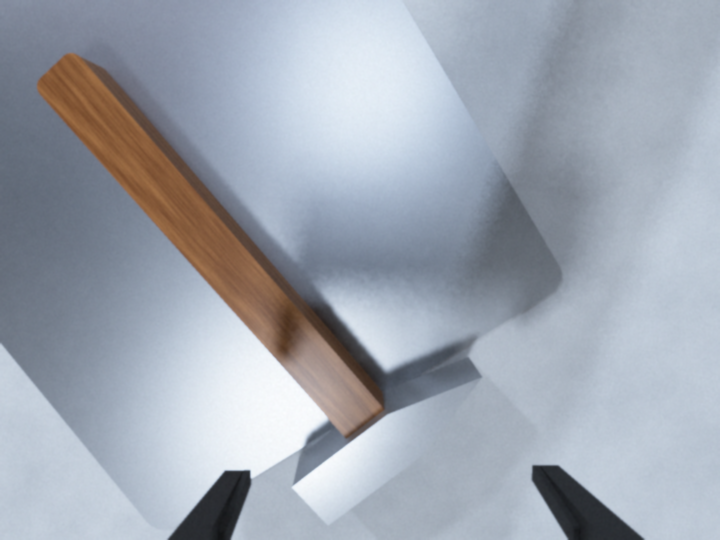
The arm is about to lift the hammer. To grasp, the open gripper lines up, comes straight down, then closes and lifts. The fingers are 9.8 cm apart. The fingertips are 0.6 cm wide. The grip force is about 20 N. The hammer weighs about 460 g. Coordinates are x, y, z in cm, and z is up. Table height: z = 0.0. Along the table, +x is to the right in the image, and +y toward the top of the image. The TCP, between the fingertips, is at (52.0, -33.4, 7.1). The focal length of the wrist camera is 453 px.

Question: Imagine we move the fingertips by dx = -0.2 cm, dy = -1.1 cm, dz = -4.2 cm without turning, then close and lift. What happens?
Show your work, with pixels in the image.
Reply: Open fingertips: (269, 441) and (489, 437)
Their height above the table: 3.0 cm
Way in: clear.
Between the pads: nothing. They close 0.4 cm short of it.
Answer: The fingers miss it, and close on air.
